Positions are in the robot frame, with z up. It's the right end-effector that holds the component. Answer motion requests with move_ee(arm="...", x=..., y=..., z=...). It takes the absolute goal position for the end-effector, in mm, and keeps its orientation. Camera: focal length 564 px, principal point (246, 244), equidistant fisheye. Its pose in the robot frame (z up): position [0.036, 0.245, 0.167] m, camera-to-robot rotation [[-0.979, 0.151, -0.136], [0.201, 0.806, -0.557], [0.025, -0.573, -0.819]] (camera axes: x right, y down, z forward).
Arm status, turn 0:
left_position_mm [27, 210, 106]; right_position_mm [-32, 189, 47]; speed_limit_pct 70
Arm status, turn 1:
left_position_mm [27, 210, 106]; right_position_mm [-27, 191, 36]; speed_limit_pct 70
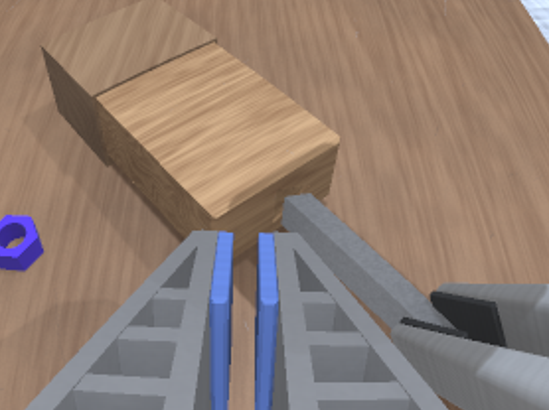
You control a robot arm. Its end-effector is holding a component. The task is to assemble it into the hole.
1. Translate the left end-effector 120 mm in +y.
move_ee(arm="left", x=27, y=330, z=106)
